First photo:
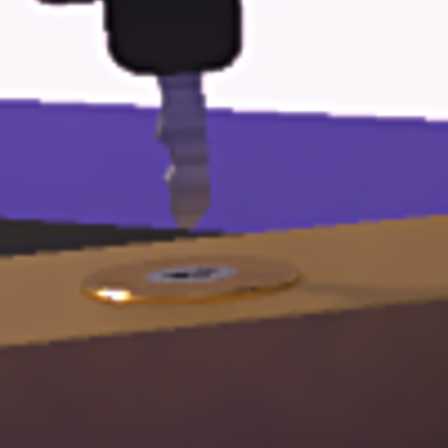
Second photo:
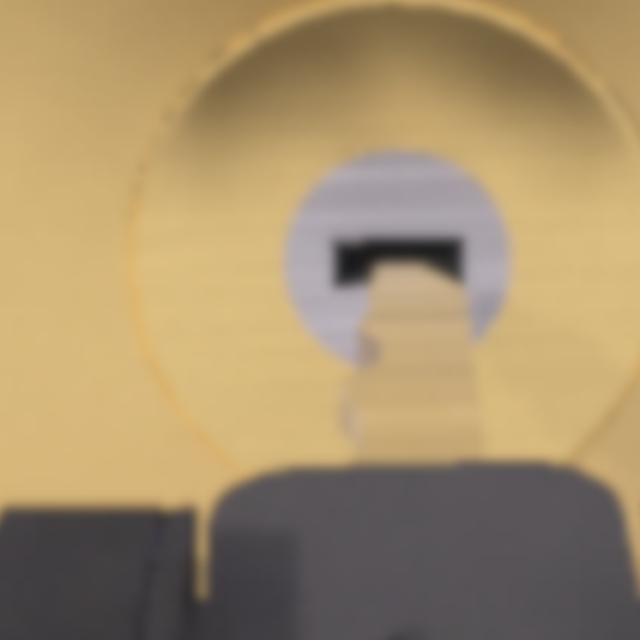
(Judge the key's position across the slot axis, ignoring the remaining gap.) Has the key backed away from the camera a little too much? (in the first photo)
Yes
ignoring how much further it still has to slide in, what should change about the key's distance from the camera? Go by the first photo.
make it closer
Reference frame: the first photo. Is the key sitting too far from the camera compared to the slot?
Yes
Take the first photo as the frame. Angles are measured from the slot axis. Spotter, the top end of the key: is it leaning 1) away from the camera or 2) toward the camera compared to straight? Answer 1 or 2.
2
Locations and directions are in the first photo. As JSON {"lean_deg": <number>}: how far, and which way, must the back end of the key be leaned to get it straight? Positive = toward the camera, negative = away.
{"lean_deg": -2.3}
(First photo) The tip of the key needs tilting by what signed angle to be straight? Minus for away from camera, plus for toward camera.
+2.3°
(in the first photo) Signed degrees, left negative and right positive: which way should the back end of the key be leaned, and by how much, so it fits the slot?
-1.6°
